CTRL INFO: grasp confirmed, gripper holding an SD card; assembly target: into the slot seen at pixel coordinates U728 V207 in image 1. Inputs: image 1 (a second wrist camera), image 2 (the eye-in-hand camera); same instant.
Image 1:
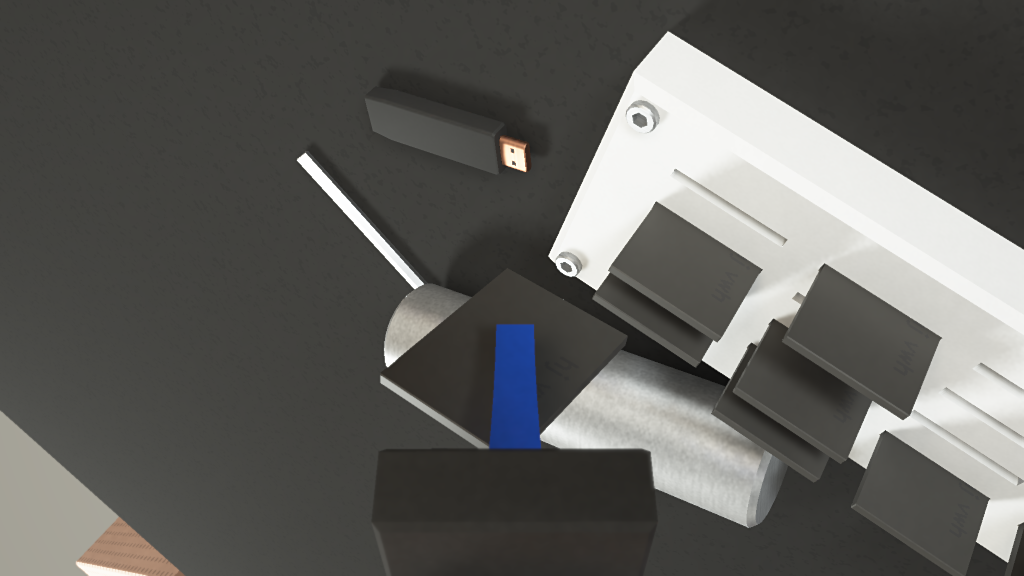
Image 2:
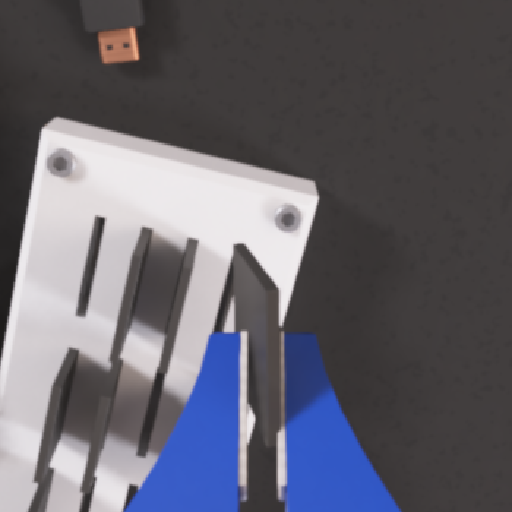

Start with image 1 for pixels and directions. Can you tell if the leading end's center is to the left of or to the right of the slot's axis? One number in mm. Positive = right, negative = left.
-13.6
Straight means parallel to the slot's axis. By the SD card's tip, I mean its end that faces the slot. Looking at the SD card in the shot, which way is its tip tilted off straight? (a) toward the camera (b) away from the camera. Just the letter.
b
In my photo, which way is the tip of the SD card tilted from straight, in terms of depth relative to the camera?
Away from the camera
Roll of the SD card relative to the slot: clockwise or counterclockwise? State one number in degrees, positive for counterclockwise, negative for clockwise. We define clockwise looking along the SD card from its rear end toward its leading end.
+15
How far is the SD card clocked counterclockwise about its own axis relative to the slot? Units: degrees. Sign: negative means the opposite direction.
+15
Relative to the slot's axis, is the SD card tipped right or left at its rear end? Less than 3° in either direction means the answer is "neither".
Left
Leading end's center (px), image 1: (565, 304)
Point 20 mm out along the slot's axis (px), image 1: (682, 277)
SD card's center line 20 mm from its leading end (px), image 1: (492, 372)
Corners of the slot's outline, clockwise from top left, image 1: (675, 168), (787, 239), (781, 247), (670, 176)
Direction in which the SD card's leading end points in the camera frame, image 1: [0.59, -0.50, 0.63]
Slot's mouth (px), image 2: (226, 299)
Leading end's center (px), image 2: (239, 308)
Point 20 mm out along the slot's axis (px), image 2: (224, 335)
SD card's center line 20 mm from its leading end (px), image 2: (259, 344)
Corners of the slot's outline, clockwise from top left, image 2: (233, 247), (244, 250), (218, 348), (208, 346)
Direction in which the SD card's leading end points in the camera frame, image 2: [-0.18, -0.25, 0.95]
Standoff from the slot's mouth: 38.5 mm
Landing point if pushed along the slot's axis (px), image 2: (240, 243)
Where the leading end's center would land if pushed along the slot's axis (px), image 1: (666, 168)
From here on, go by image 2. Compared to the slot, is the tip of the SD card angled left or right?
Left.
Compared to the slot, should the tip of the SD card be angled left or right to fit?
Right.
